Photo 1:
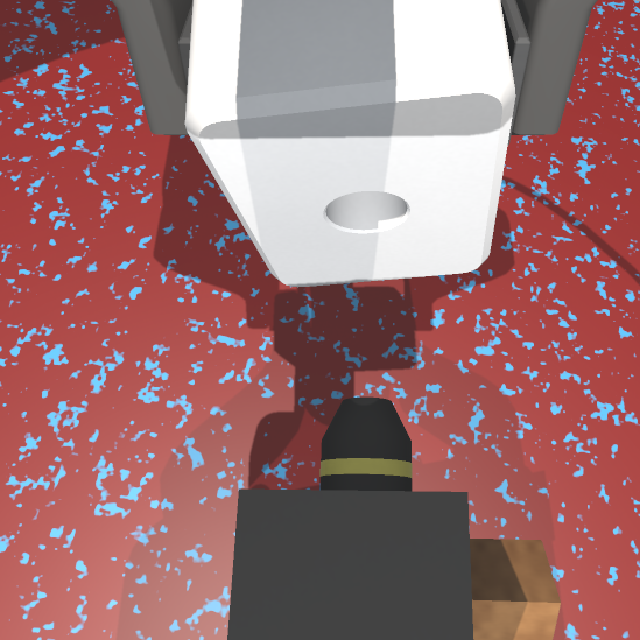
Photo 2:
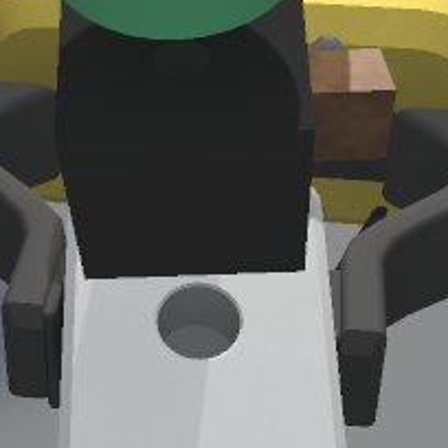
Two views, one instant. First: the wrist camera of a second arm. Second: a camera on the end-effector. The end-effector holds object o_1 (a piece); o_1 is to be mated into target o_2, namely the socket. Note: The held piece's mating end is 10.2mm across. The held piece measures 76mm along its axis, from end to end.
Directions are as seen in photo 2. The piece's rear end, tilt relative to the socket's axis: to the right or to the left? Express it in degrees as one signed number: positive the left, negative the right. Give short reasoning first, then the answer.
Tip at (194, 218)
30 mm back along its center line: (183, 40)
If it were straight, that would be at (204, 33)
The difference has a component of 20.9 px to the left
At about 11.12 px/mm, that's 20.9 / 11.12 = 1.9 mm
Its rear end leans asin(1.9 / 30) = 4° that way, so its tip points to the right
So: +4
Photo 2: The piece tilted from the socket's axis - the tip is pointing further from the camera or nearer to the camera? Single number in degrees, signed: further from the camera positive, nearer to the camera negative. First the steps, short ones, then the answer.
Tip at (194, 218)
30 mm back along its center line: (183, 40)
If it were straight, that would be at (204, 33)
The difference has a component of 7.9 px nearer to the camera
At about 8.3 px/mm, that's 7.9 / 8.3 = 1.0 mm
Its rear end leans asin(1.0 / 30) = 2° that way, so its tip points further from the camera
So: +2
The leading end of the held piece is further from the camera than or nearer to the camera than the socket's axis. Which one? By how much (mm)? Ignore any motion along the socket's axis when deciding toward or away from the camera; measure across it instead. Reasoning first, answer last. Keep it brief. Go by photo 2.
Photo 2: tip at (194, 218), socket at (198, 320)
Photo 1: tip at (366, 401), socket at (366, 213)
Let g be the gap along the axis, d the offset away from photo 2's camera, and s the offset to the right in photo 2
s ≈ -1.2 mm
In photo 2 it looks 11.1 mm out along the axis: 0.49 g + 0.87 d + 0.01 s = 11.1
In photo 1 it looks 21.7 mm out along the axis: 0.88 g - 0.48 d = 21.7
Solving: g = 24.2 mm, d = -0.9 mm
So: 0.9 mm nearer
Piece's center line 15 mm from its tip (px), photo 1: (365, 539)
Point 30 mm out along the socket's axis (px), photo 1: (379, 449)
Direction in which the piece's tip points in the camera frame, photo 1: [0.02, -0.94, 0.35]
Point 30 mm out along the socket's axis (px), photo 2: (207, 183)
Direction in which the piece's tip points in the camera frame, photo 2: [0.06, 0.56, 0.83]
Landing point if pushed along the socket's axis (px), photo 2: (189, 325)
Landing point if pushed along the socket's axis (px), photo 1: (357, 217)
